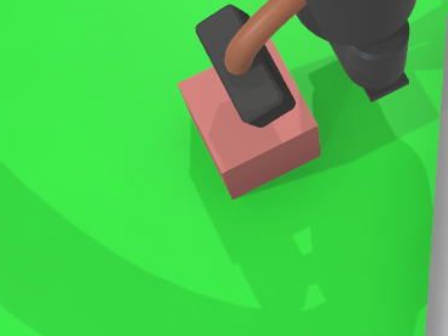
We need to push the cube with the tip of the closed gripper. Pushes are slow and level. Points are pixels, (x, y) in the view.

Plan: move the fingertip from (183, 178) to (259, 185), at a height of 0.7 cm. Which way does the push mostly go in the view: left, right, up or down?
right

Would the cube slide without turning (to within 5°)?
No.
